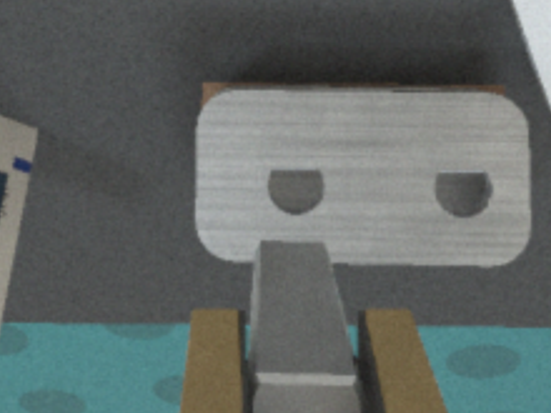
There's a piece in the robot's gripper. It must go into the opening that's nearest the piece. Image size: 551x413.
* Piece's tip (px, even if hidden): (292, 262)
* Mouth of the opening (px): (296, 185)
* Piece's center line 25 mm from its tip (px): (295, 300)
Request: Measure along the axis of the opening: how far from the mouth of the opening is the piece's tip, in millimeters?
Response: Hard to tell when looking along the axis: about 66 to 93 mm. A side view would settle it.
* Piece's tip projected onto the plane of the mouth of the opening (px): (285, 196)
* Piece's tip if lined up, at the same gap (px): (307, 246)
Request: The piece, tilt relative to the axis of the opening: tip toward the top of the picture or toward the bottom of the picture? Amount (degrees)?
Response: 0.5° up
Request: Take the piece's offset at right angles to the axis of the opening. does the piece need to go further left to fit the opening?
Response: no
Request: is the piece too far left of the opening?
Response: yes
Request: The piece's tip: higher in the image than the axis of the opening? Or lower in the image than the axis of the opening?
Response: Lower
